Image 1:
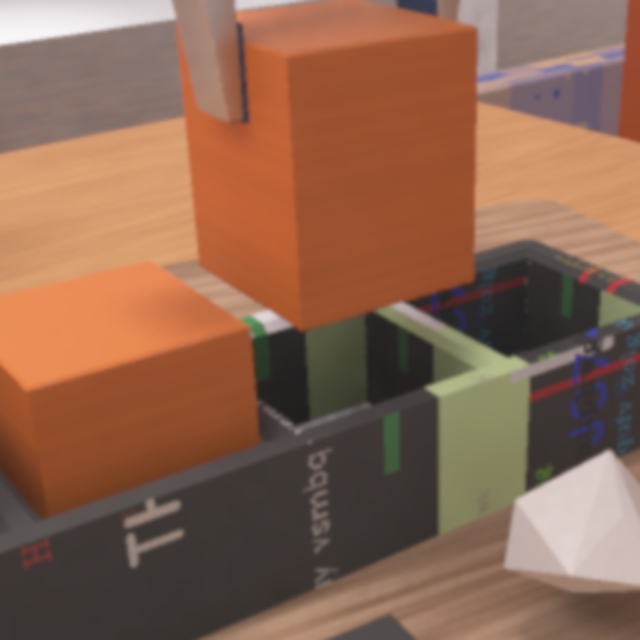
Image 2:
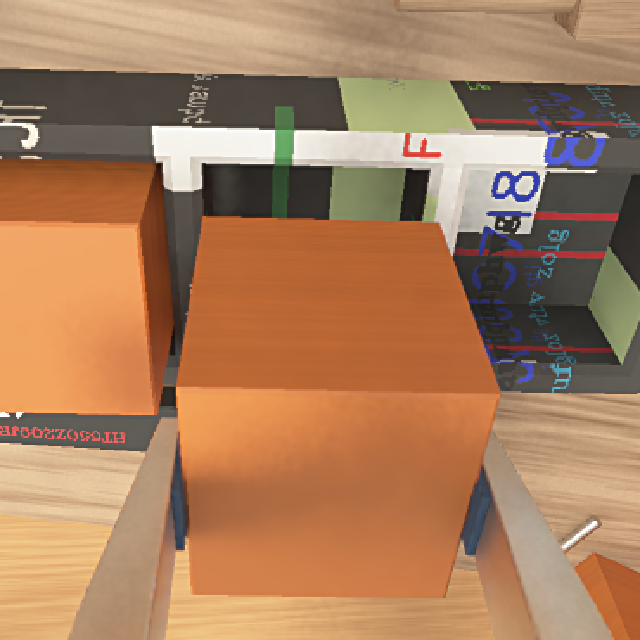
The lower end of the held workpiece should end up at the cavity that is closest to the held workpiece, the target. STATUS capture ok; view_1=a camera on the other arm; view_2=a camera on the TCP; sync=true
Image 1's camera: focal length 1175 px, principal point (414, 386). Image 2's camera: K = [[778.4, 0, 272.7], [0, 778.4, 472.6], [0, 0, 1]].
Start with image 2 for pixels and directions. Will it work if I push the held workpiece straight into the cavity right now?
Yes. It's lined up and straight, so push it straight in.
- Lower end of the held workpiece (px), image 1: (334, 275)
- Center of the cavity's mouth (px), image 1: (337, 353)
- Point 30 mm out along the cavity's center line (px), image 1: (331, 224)
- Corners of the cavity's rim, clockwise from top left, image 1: (197, 345), (364, 297), (481, 362), (303, 423)
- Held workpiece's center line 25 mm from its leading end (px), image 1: (329, 160)
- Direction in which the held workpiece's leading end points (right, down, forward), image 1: [0.01, 0.89, 0.46]
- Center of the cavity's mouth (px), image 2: (310, 275)
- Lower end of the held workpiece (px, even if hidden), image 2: (314, 320)
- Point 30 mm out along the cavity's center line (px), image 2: (315, 353)
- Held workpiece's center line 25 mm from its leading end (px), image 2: (319, 397)
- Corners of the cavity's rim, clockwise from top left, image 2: (200, 166), (432, 172), (400, 364), (208, 360)
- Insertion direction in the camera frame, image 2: [0.00, -0.67, 0.74]
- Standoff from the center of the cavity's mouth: 1.85 cm
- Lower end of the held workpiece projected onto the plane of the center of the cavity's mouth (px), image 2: (310, 275)
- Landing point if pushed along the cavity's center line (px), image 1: (337, 353)
